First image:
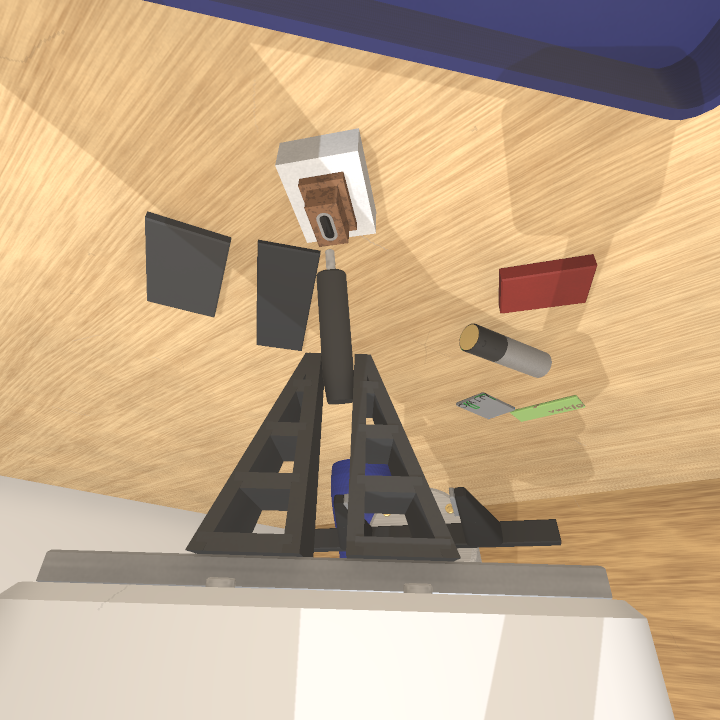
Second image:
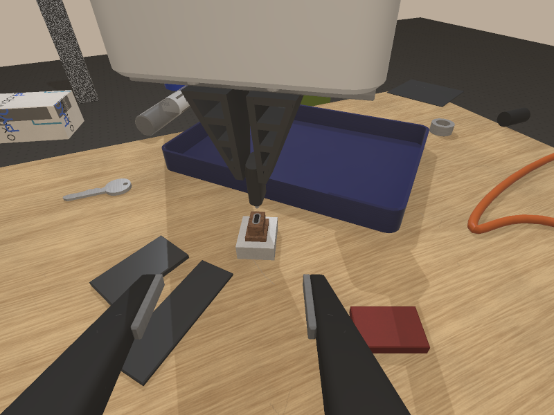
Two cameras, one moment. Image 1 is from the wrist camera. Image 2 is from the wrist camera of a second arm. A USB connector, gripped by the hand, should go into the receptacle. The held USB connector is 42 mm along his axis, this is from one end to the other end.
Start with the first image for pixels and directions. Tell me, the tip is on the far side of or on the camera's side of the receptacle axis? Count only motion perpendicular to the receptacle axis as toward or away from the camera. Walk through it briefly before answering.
The first image: tip at (330, 255), receptacle at (327, 227)
The second image: tip at (258, 203), receptacle at (256, 218)
Let g be the gap along the axis, d the offset away from the first image's camera, and s the offset to the right in the first image
s ≈ 1.6 mm
In the first image it looks 7.4 mm out along the axis: 0.67 g + 0.74 d - 0.01 s = 7.4
In the second image it looks 9.5 mm out along the axis: 0.76 g - 0.57 d - 0.32 s = 9.5
Solving: g = 12.3 mm, d = -1.1 mm
Final answer: Camera's side
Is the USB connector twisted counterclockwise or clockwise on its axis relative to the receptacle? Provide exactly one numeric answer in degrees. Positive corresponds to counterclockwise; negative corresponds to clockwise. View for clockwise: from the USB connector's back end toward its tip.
-12
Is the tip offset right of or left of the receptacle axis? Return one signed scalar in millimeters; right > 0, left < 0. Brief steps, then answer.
Tip at (330, 255), receptacle at (327, 227)
Gap along the axis ≈ 12.4 mm
Pushed straight in, it lands at (332, 225)
Its miss has a component of 5.4 px right
Scale that way ≈ 3.37 px/mm
Offset = 5.4 / 3.37 = 1.6 mm
Final answer: 1.6
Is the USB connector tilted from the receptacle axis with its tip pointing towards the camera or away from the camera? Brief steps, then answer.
If it were straight, the USB connector would be seen about 46° from end-on
It's seen about 64° from end-on
Its back end leans 64 - 46 = 18° away from the camera, so its tip points towards the camera
Final answer: Towards
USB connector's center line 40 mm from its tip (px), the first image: (340, 396)
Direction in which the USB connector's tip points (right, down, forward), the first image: [-0.08, -0.98, 0.20]
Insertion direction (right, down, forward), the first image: [0.03, -0.86, 0.51]
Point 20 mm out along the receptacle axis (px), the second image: (254, 193)
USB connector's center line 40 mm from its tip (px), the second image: (254, 162)
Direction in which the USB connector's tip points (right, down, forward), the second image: [0.01, 0.51, 0.86]
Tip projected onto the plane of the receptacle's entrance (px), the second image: (259, 218)
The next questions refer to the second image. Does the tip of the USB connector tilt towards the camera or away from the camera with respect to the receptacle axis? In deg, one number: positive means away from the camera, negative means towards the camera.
20
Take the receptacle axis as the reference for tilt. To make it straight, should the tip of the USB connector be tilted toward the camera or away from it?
The tip should be tilted 20° toward the camera.
